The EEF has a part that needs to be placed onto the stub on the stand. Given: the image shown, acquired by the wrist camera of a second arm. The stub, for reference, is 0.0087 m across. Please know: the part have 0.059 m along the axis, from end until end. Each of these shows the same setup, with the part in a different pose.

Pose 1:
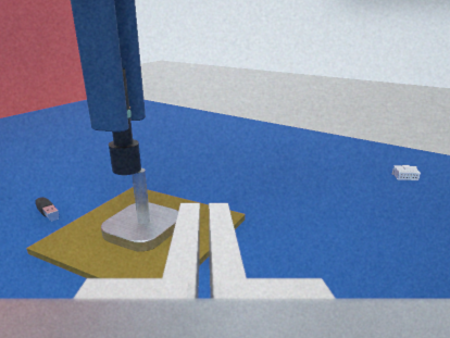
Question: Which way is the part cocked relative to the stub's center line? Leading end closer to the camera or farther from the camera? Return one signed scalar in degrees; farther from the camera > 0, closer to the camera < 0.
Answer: 0

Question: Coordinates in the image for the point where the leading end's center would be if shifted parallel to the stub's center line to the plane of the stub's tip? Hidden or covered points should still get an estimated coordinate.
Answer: (127, 171)

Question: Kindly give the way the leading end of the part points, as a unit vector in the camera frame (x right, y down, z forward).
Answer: [0.01, 0.85, 0.53]

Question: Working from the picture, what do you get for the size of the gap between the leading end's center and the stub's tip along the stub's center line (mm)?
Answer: 0.8

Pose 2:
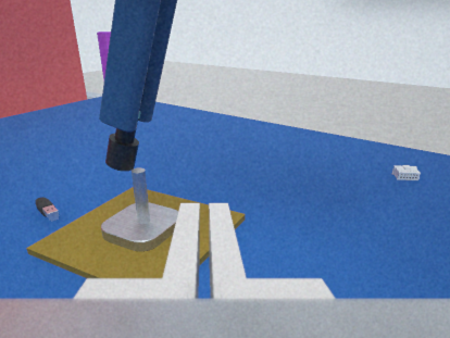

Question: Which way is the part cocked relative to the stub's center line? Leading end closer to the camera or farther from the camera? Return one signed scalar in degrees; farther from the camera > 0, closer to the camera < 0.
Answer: 7

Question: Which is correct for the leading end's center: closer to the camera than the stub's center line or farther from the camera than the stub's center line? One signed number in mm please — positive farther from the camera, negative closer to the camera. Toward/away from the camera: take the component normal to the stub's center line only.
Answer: 6.2

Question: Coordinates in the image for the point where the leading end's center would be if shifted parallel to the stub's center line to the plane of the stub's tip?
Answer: (120, 168)

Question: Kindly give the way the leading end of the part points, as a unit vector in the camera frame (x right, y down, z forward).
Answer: [-0.28, 0.79, 0.55]

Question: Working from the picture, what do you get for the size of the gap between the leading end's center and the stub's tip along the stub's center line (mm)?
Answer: 2.8

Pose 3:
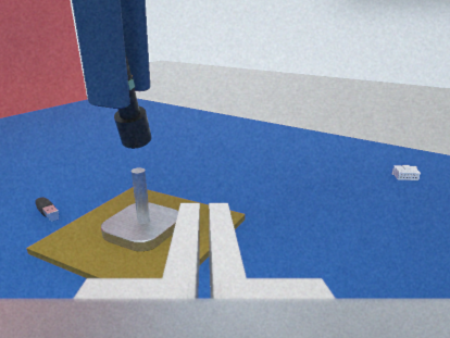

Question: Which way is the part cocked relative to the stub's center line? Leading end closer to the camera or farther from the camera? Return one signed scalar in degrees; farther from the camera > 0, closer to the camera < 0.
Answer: 15

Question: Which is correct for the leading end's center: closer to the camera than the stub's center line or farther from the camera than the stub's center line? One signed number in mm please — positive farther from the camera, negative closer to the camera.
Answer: -3.6

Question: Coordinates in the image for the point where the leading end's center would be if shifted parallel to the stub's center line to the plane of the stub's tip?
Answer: (140, 172)

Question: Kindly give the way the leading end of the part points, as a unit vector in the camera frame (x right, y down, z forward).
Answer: [0.09, 0.66, 0.74]

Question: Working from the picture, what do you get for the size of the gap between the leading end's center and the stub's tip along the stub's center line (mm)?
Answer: 20.8

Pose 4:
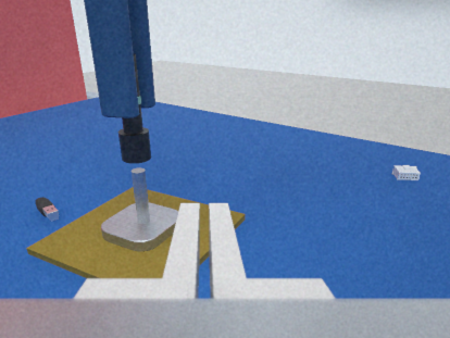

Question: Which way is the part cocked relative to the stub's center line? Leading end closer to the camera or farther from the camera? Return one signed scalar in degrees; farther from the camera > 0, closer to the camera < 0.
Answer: 0

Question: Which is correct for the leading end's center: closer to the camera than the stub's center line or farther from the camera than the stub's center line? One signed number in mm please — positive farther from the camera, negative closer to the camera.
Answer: 0.0

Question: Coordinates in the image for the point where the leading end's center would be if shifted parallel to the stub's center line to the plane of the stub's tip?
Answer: (138, 170)

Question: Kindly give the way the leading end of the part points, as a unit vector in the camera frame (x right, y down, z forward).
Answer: [0.02, 0.85, 0.53]

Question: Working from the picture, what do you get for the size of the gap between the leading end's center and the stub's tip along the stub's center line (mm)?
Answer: 8.0

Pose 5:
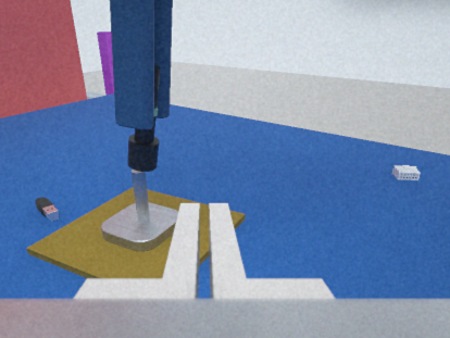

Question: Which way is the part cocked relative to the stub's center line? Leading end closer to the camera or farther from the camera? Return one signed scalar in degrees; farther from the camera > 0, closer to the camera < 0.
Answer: 6

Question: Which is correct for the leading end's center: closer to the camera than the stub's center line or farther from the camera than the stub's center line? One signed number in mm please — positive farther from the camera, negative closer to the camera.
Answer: -0.9

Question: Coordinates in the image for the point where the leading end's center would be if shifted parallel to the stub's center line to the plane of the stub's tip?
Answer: (142, 170)

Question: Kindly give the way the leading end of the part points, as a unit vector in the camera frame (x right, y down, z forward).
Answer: [-0.16, 0.80, 0.58]

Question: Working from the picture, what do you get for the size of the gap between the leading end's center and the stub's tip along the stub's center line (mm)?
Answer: 3.6

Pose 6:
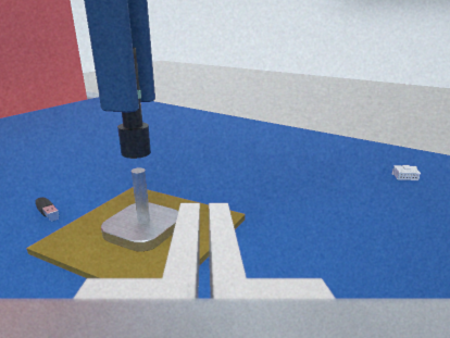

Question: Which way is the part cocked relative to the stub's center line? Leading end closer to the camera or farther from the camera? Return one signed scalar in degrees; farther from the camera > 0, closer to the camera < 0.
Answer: 0

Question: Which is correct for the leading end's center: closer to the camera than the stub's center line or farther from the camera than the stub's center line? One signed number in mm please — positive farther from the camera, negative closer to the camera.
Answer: 0.0

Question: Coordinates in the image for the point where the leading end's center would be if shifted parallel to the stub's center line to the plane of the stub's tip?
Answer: (138, 170)

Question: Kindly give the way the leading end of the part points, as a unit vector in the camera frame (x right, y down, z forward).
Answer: [0.01, 0.85, 0.52]

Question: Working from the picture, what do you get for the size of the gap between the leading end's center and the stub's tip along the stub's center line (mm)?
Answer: 11.1

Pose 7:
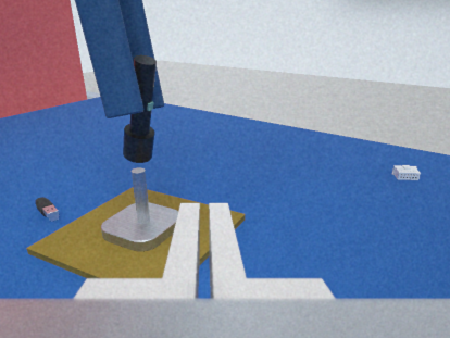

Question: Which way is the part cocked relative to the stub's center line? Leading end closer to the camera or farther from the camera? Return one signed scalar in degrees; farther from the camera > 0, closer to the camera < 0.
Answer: 15

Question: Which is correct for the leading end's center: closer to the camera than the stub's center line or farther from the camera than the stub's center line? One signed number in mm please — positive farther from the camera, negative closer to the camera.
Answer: 3.3

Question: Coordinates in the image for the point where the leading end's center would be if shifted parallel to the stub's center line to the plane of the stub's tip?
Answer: (139, 168)

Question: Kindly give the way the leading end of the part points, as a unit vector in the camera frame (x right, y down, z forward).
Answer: [-0.19, 0.69, 0.69]

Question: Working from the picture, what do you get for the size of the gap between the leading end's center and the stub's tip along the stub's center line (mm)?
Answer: 9.1
